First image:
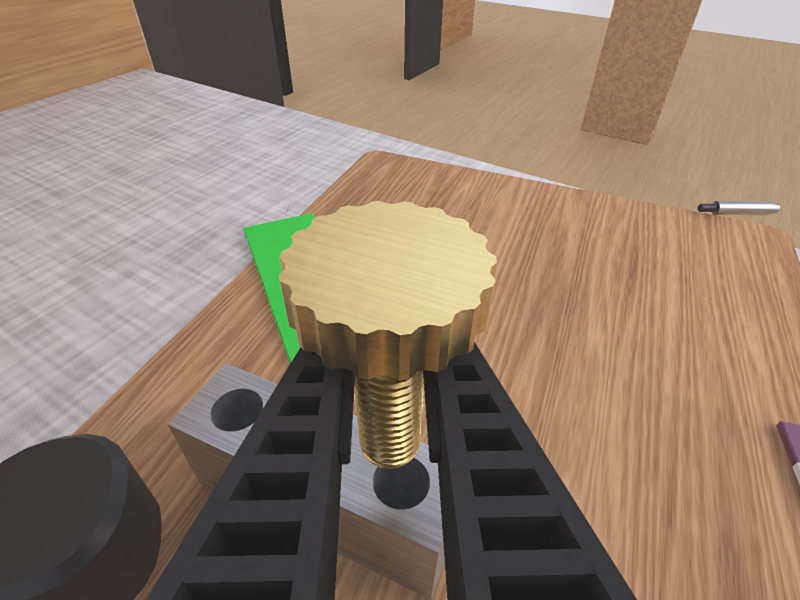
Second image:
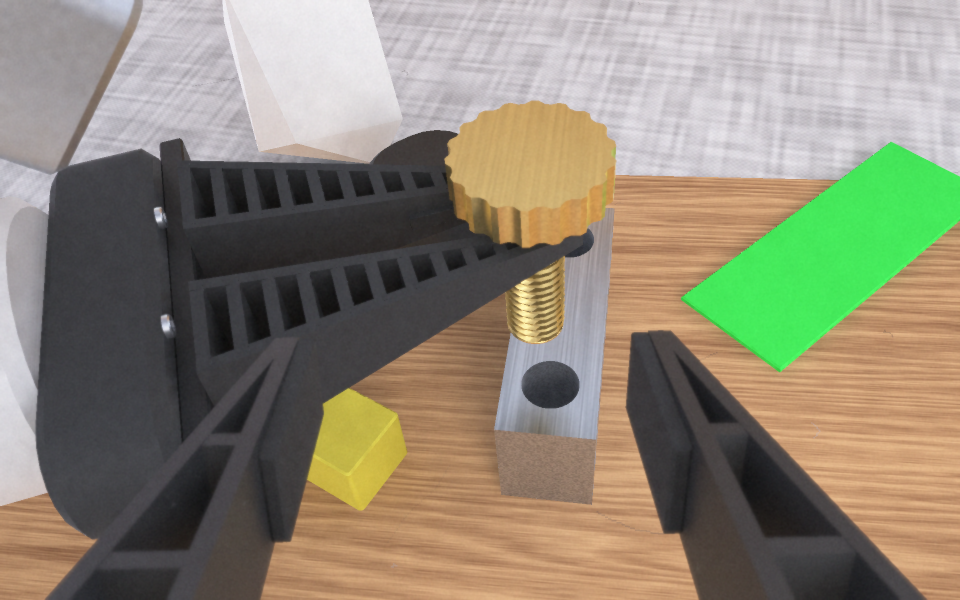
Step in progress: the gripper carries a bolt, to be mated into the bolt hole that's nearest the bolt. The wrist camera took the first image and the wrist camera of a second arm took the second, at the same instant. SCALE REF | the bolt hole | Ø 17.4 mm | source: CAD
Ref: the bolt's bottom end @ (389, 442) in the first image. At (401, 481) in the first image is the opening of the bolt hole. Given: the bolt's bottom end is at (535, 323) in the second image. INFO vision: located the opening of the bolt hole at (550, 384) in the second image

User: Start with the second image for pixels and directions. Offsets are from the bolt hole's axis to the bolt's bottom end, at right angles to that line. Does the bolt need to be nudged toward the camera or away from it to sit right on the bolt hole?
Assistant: Toward it

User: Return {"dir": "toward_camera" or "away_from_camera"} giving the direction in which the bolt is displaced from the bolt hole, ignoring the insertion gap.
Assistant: {"dir": "away_from_camera"}

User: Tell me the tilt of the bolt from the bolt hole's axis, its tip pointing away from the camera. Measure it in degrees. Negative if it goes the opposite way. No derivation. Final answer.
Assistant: 0.0
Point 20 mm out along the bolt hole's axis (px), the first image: (402, 445)
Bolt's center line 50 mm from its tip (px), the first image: (388, 299)
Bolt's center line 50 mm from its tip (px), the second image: (531, 186)
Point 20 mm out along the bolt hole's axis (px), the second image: (549, 342)
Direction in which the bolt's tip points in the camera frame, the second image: [0.07, 0.65, 0.75]
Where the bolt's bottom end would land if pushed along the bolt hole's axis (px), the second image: (537, 378)
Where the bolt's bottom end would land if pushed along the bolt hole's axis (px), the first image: (390, 490)

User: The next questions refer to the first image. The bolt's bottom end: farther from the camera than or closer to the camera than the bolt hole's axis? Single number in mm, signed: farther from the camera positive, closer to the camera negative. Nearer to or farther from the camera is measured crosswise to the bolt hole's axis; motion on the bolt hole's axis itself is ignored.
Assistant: -3

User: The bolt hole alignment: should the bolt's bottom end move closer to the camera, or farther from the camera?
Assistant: Farther
